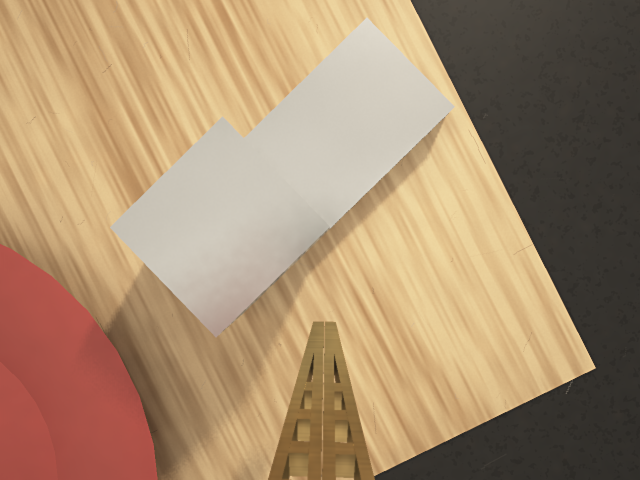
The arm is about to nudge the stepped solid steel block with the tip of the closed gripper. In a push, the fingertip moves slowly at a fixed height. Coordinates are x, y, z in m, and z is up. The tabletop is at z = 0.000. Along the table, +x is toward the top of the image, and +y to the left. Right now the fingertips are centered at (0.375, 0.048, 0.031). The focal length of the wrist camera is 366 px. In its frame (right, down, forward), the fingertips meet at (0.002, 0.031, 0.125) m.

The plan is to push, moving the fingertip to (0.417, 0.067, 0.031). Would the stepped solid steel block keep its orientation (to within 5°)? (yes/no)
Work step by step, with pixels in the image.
The push goes from (324, 329) to (269, 205).
In the image, it goes mostly up.
The center of mass is at (267, 198). Projected to the push's height, it's at (260, 193).
The push's line passes through the center of mass.
Pushing up, through the center of mass, slides it with almost no turn.
Answer: yes

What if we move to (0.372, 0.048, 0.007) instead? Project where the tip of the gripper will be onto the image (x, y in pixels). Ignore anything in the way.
(324, 322)

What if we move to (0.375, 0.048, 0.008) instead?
(324, 315)

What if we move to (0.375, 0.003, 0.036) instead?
(465, 334)

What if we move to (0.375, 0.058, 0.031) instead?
(296, 329)

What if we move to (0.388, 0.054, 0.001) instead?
(311, 281)
